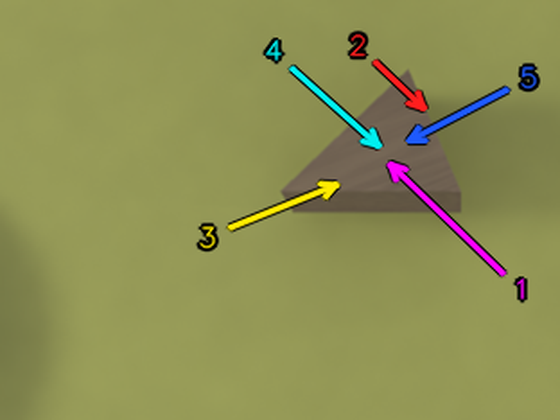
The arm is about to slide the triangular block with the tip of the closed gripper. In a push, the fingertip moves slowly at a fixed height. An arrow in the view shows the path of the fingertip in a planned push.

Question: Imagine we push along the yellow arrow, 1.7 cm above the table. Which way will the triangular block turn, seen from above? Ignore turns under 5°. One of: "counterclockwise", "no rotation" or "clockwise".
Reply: no rotation
